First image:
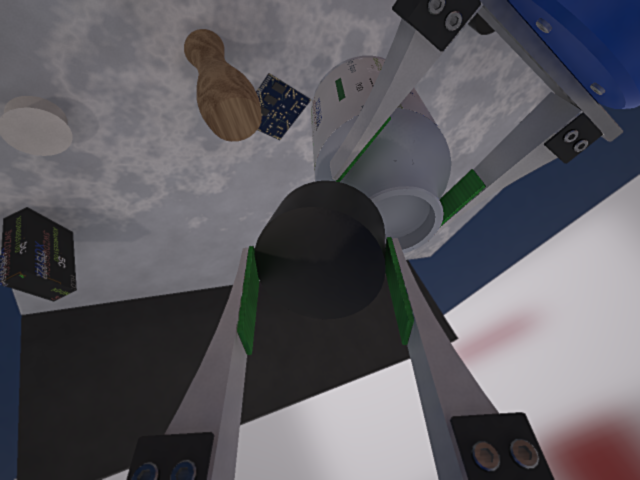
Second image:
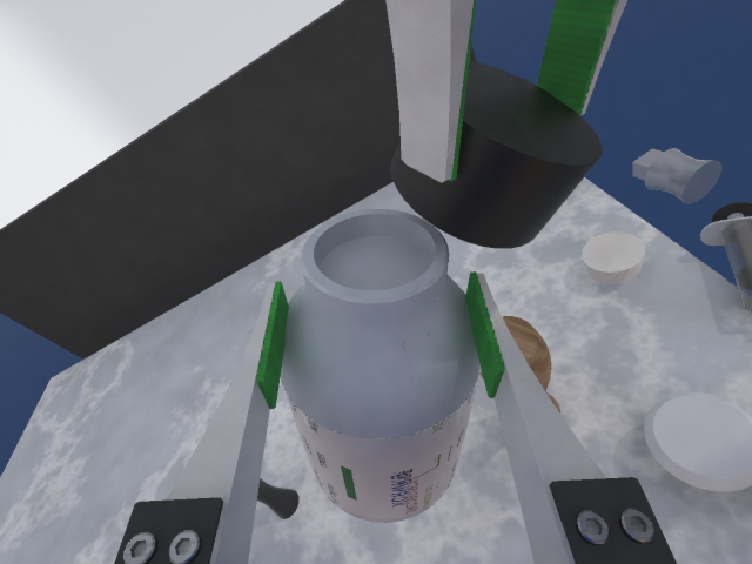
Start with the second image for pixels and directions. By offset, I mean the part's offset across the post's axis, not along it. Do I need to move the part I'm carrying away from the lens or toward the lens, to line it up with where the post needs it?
I need to move it toward the lens.
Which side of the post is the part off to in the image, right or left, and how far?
Right, 26.0 mm
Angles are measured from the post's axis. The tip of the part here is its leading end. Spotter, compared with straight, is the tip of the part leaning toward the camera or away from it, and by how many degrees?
Away from the camera, 4°
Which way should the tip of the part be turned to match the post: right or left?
Right
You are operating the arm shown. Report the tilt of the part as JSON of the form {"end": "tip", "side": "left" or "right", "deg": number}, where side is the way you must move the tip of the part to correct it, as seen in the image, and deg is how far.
{"end": "tip", "side": "right", "deg": 19}
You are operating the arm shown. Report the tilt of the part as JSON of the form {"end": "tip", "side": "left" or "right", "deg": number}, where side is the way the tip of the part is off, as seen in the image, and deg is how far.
{"end": "tip", "side": "left", "deg": 19}
